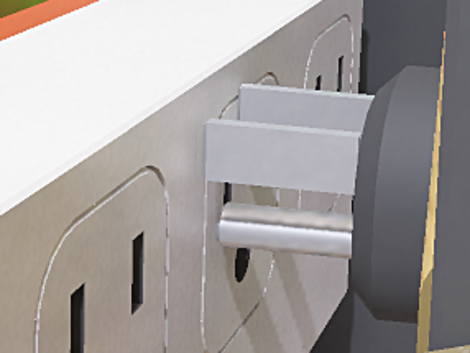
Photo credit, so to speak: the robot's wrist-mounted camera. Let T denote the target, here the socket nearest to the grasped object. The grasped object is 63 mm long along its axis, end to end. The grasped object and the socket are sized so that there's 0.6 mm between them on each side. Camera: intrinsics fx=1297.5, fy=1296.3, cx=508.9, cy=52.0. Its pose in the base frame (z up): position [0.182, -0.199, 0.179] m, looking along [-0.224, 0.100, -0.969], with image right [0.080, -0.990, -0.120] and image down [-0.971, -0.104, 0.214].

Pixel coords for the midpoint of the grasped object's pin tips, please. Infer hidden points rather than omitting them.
(221, 173)

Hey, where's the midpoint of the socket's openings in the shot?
(244, 211)

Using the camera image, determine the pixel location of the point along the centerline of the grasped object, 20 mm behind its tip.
(403, 191)

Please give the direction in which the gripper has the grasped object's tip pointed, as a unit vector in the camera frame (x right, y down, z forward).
[-0.99, -0.09, 0.06]

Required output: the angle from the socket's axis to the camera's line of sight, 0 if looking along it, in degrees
74°

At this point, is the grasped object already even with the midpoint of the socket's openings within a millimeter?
yes

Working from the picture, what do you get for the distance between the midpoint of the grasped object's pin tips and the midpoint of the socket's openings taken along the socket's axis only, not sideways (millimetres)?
0 mm

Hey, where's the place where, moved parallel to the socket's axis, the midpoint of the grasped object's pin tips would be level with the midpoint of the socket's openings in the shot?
(217, 173)

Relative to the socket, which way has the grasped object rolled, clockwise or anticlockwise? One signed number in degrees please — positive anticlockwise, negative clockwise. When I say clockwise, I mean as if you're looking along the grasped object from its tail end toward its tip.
3

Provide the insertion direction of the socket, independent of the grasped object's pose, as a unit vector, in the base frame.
[0.00, 1.00, 0.00]

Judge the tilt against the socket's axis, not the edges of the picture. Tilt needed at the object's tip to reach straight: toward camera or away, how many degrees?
Away, 2°

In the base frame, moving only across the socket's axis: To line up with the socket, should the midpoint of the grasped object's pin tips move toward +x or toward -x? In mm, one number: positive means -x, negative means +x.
8

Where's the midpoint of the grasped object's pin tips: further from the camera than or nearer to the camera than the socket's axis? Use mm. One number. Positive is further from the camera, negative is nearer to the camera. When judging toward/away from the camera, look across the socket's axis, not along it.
-12

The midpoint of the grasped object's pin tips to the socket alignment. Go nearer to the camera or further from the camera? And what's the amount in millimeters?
further, 12 mm

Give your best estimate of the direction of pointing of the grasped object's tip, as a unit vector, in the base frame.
[0.00, 1.00, 0.05]

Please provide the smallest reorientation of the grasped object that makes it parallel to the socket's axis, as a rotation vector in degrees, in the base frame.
[-3, 0, 0]
